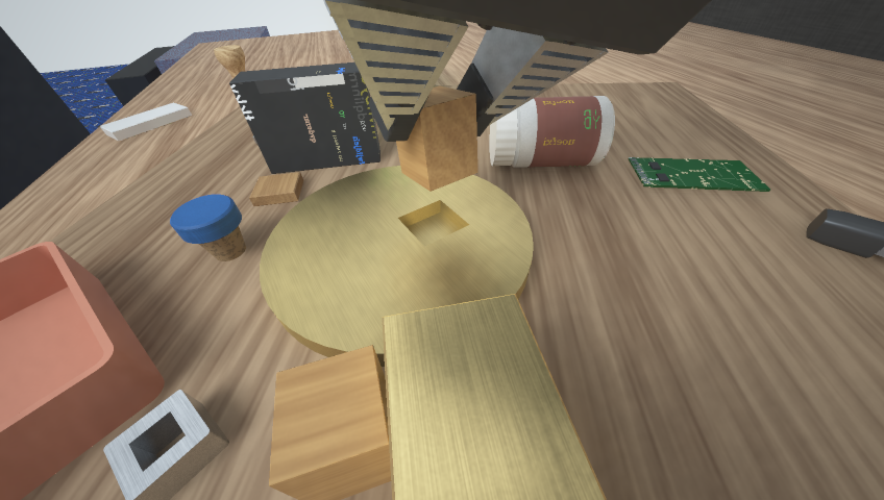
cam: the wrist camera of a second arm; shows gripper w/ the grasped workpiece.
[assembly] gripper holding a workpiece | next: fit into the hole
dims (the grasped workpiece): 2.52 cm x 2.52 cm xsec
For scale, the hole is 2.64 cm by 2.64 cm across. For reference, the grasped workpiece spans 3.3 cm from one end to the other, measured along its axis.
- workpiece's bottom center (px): [439, 173]
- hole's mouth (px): [432, 221]
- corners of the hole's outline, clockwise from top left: [397, 217], [440, 199], [469, 224], [424, 246]
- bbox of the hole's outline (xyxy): [397, 199, 469, 246]
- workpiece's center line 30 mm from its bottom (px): [431, 103]
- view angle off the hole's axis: 51°
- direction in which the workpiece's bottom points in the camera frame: [0.10, 0.78, 0.62]
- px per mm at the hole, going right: 2.0
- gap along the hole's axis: 25 mm
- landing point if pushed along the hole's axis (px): [441, 216]
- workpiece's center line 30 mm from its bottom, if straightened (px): [435, 105]

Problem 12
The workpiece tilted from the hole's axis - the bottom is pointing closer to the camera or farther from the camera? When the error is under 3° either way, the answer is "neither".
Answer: closer

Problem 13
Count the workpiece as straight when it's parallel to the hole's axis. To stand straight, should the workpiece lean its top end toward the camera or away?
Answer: toward

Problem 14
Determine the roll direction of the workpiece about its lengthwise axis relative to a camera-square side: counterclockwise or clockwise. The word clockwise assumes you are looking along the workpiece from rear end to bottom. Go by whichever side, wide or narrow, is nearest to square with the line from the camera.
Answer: counterclockwise

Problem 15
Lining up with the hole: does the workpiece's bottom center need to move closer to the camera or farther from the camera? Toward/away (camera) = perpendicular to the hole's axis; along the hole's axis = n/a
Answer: closer

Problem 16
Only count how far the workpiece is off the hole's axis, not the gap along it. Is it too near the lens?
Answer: No

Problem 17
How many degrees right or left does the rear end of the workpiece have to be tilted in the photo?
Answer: 3° right.

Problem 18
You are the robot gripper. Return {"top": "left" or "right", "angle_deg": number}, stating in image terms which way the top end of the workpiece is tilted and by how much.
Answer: {"top": "left", "angle_deg": 3}
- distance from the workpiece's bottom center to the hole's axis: 5 mm
